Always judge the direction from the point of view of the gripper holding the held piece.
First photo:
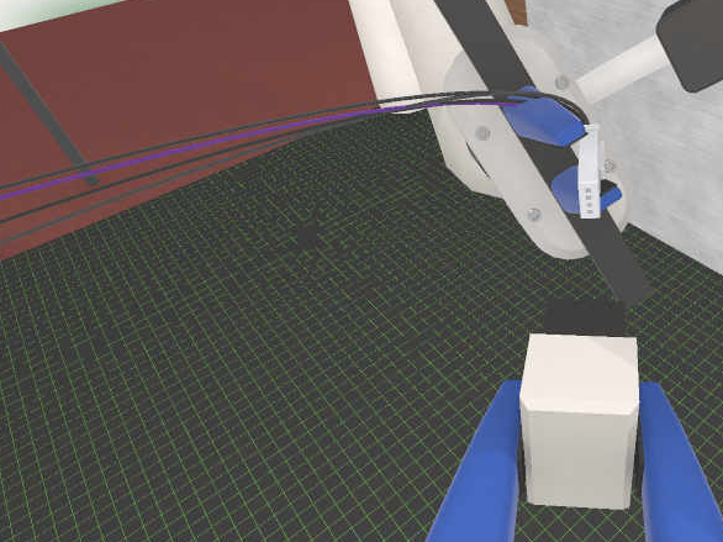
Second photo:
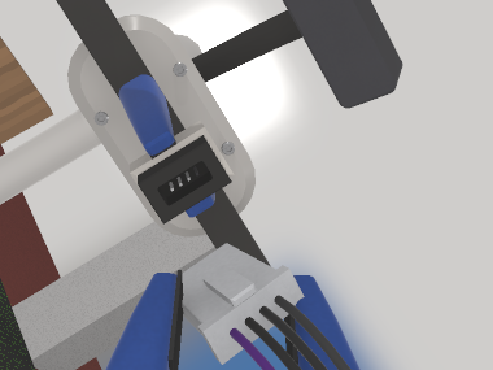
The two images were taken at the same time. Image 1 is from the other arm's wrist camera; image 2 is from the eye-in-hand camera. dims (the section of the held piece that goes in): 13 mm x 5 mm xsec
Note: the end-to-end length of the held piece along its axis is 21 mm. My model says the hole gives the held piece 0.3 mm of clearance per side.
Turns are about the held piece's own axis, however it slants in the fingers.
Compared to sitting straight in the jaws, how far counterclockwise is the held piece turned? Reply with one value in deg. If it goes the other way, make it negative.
30
